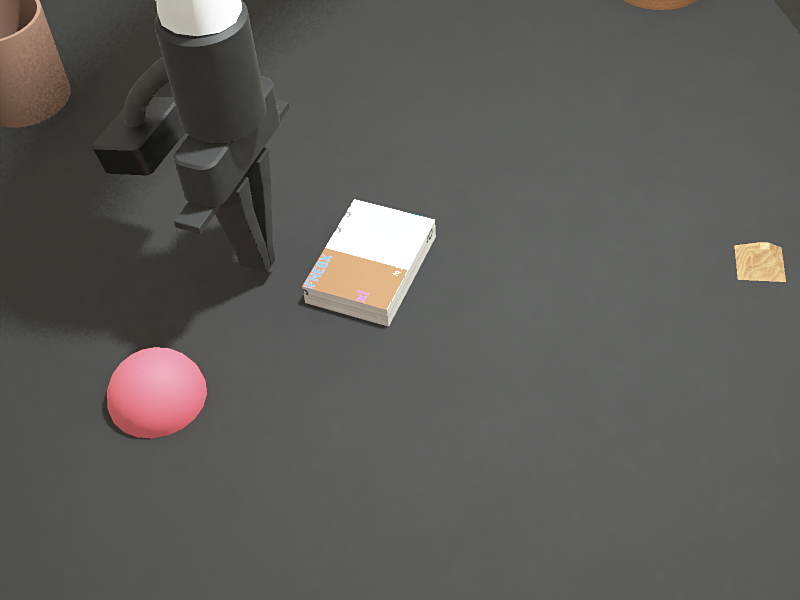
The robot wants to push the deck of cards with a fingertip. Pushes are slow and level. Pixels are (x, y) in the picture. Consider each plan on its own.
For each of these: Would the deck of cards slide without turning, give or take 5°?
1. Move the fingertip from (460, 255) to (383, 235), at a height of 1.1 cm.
No
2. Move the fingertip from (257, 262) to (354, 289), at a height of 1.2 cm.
No
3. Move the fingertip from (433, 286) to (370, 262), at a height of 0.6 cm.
Yes
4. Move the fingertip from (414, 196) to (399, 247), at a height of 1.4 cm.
No
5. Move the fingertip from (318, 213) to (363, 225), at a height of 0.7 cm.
No
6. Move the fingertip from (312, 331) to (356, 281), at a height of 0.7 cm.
Yes
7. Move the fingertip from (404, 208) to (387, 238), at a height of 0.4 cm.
Yes
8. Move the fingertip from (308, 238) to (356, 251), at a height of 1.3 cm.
Yes
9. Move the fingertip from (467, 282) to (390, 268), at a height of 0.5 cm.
Yes
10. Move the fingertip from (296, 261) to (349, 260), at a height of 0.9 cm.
Yes
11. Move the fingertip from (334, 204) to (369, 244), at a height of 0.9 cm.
No
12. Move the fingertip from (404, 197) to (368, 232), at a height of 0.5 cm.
No
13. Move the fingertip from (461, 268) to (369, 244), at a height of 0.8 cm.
No
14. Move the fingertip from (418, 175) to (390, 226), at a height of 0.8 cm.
Yes
